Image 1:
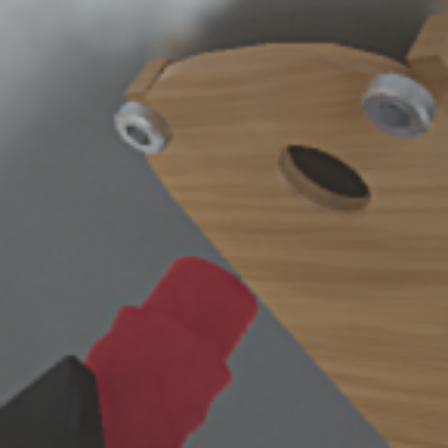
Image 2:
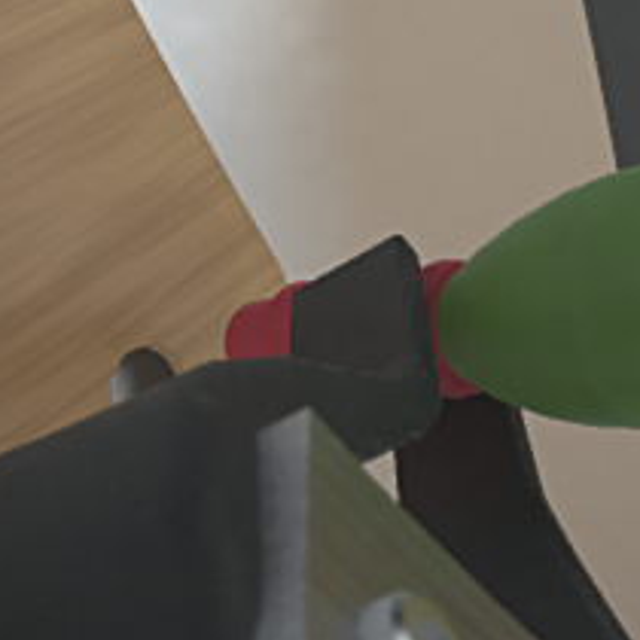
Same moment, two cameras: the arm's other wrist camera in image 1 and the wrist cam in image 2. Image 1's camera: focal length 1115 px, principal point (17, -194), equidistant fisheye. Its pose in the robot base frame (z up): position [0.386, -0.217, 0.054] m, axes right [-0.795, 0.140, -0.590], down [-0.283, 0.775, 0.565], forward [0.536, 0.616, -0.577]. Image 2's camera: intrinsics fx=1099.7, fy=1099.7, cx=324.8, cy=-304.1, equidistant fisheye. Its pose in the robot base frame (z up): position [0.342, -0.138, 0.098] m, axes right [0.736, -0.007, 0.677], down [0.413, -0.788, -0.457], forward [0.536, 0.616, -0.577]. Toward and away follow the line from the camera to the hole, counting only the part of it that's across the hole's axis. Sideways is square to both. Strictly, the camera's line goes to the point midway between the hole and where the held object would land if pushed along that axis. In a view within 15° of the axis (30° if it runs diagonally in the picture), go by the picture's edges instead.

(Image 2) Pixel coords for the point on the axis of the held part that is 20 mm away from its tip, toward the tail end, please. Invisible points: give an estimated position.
(426, 331)
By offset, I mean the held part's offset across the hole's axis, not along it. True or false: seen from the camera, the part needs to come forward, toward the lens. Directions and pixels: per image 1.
True
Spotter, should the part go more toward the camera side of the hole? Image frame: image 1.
Yes
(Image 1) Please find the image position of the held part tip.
(216, 286)
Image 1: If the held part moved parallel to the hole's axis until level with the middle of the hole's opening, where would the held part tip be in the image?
(278, 191)
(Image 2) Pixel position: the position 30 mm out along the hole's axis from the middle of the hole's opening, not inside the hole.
(382, 385)
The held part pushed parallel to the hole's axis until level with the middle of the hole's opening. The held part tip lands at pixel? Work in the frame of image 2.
(188, 349)
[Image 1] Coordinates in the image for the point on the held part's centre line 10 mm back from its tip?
(151, 379)
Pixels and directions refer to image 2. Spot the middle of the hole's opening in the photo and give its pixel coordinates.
(153, 390)
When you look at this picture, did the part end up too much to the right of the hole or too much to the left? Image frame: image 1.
left
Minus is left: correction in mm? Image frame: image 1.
3 mm
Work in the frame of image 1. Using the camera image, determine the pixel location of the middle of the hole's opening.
(321, 183)
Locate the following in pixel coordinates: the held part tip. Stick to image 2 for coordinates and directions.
(259, 345)
